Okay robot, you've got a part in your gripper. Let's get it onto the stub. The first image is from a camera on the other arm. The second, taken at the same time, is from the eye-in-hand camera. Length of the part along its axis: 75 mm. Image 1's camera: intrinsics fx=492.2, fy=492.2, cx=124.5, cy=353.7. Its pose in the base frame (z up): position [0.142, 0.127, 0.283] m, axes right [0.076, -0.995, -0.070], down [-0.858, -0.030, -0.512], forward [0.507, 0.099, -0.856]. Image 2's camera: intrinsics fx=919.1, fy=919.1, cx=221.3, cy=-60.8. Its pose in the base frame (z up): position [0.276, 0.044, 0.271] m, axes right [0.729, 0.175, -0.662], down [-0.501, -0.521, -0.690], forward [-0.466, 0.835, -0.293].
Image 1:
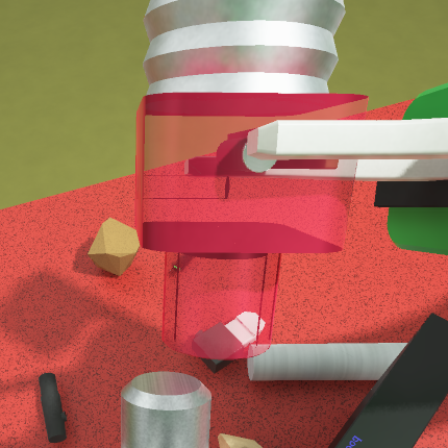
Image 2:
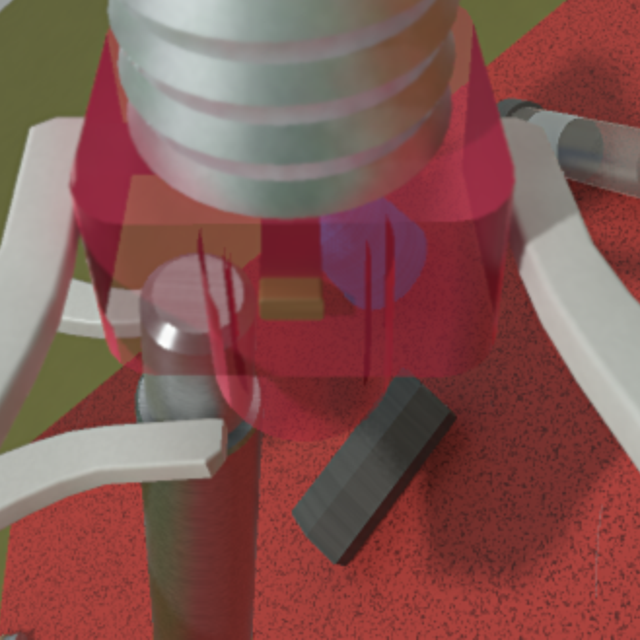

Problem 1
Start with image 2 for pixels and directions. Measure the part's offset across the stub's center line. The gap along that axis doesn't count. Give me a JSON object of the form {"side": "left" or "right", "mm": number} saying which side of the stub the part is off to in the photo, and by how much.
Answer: {"side": "right", "mm": 14.6}
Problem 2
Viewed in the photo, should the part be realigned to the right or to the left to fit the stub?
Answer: Left
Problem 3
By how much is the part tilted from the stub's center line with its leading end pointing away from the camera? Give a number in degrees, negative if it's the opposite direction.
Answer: 0.3
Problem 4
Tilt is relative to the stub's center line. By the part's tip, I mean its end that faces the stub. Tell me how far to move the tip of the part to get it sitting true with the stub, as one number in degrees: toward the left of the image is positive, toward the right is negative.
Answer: 4.9°
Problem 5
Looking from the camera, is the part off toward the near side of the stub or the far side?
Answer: Near side
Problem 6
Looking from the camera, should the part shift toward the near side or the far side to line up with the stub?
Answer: Far side
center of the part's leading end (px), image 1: [215, 340]
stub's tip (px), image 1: [166, 382]
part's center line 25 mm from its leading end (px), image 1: [224, 221]
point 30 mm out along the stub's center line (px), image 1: [170, 219]
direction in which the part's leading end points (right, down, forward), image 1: [-0.01, 0.93, 0.37]
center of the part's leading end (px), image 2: [302, 354]
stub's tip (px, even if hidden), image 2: [197, 292]
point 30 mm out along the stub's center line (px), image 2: [195, 141]
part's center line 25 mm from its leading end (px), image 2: [294, 224]
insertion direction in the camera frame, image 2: [0.00, 0.85, 0.53]
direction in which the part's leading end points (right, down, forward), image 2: [0.08, 0.84, 0.53]
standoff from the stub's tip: 4.4 mm
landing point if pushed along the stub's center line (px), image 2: [300, 374]
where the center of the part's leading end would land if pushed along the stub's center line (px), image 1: [214, 359]
